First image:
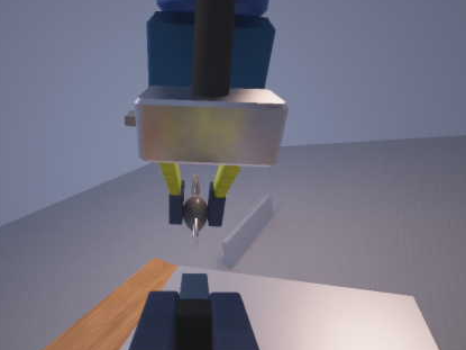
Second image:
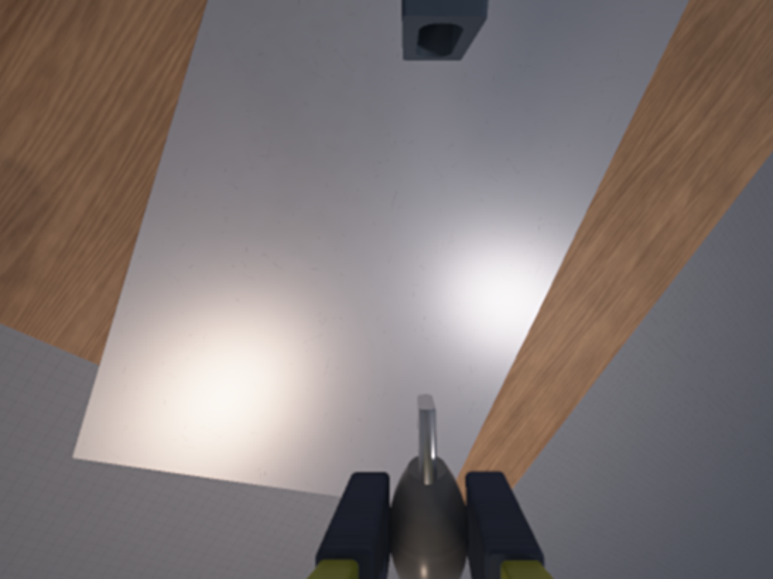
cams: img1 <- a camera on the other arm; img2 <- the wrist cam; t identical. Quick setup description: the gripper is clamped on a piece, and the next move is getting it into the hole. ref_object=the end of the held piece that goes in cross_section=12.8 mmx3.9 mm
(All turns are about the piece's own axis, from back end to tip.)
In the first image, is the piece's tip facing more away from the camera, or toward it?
toward

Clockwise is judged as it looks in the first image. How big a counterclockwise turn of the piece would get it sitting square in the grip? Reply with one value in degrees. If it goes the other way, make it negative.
-2.8
